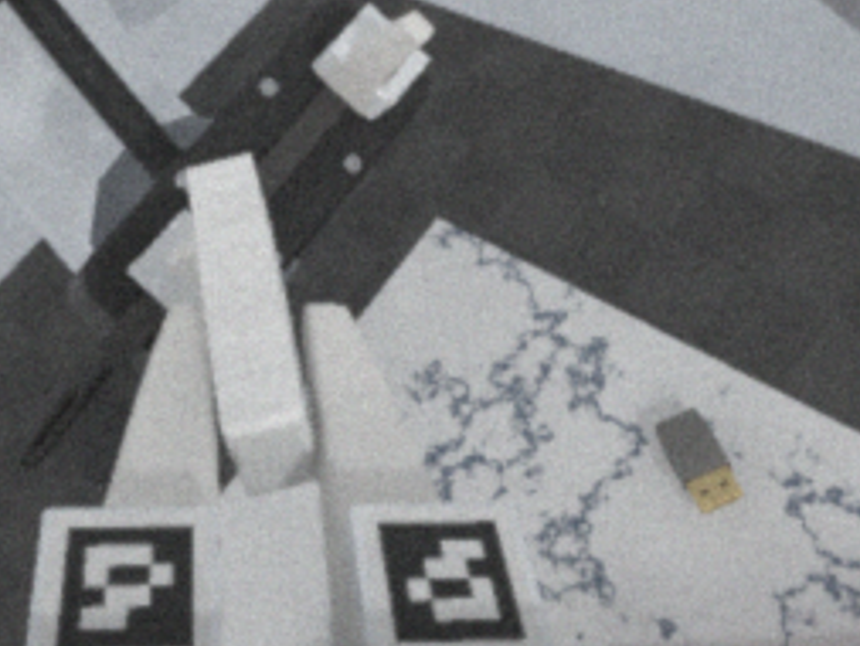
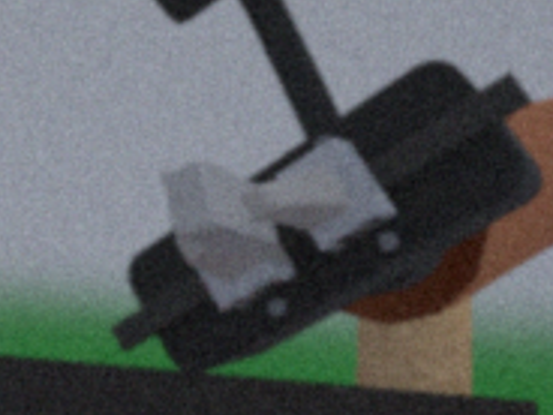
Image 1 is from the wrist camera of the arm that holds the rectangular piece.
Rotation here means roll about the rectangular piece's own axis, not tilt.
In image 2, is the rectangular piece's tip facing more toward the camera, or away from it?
Toward
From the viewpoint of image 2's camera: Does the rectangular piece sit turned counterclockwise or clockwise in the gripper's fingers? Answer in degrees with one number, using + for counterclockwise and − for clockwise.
-15.7
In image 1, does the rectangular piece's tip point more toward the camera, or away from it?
Away
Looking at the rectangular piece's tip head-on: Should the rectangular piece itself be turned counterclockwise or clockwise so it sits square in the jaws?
Counterclockwise
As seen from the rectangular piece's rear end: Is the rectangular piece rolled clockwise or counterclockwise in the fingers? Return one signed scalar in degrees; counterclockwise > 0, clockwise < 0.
15.7
